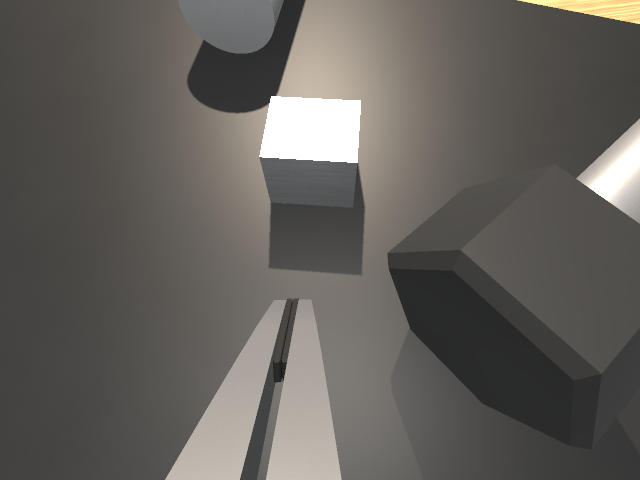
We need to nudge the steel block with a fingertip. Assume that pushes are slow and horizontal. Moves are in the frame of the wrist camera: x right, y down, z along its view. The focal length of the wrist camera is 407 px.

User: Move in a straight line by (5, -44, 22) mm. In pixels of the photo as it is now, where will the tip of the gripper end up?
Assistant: (310, 167)

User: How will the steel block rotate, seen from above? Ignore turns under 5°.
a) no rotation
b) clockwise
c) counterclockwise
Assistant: a
